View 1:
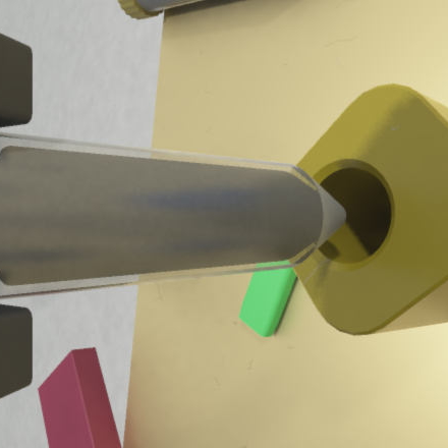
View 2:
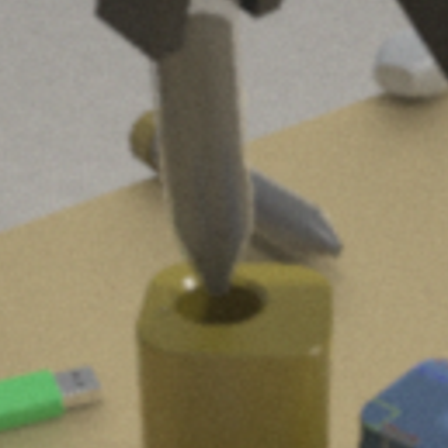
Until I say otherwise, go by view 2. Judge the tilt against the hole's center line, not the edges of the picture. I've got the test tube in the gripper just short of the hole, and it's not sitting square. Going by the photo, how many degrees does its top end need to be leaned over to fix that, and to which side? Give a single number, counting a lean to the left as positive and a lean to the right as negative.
-4°
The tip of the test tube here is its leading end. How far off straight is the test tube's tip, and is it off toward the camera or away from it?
3°, away from the camera
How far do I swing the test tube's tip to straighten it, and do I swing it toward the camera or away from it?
3°, toward the camera
